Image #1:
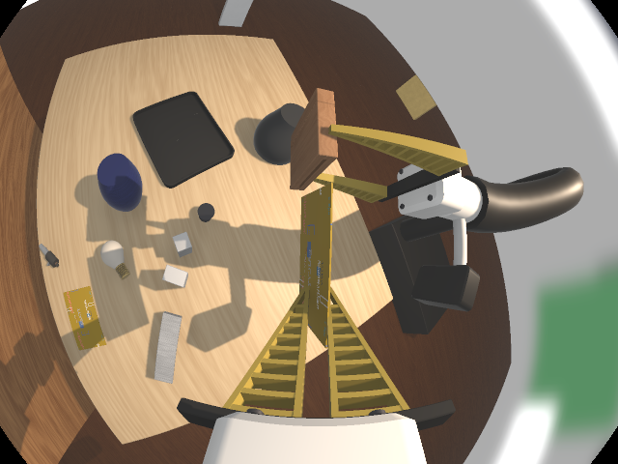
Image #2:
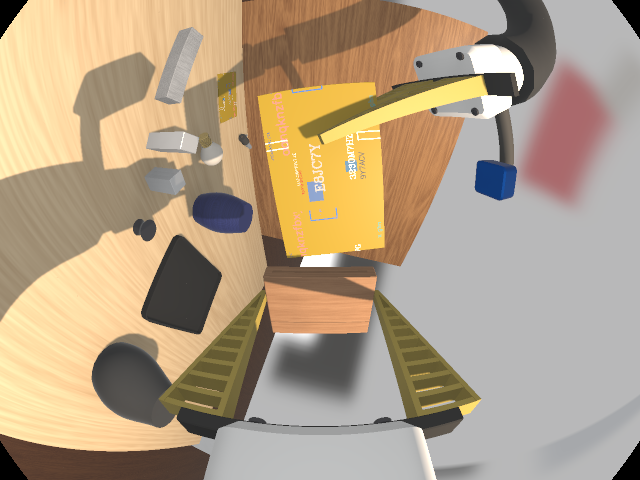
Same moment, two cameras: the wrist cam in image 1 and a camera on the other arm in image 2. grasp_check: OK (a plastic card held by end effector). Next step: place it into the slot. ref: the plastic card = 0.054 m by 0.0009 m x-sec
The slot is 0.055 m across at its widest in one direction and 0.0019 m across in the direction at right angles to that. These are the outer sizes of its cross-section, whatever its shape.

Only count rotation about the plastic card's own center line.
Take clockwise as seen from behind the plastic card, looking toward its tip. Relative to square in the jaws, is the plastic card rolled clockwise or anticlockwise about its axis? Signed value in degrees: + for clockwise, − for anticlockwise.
+20
